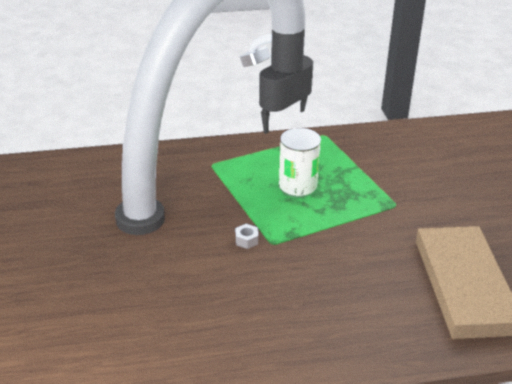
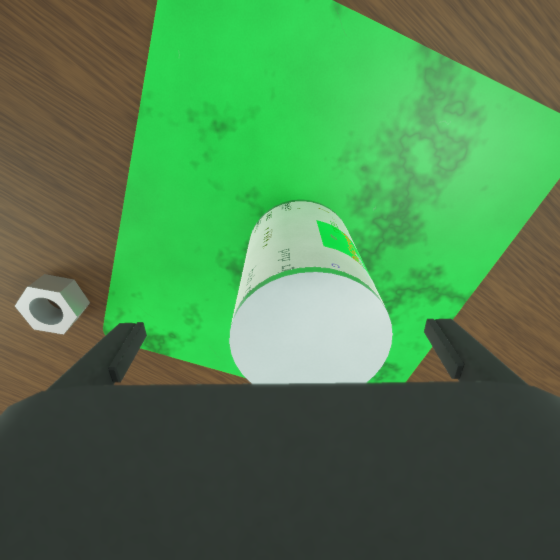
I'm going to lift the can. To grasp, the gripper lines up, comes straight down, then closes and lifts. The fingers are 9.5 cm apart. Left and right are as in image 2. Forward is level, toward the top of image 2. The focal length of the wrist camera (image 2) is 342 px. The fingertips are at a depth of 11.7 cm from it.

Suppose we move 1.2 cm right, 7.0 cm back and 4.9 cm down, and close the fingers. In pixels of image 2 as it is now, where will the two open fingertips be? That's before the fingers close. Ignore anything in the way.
(221, 377) and (389, 375)

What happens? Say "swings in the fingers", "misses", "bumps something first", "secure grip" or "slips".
slips

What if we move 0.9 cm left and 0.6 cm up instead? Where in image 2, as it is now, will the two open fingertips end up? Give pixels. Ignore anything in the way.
(110, 340) and (402, 336)

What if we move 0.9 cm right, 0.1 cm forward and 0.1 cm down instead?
(171, 324) and (449, 320)
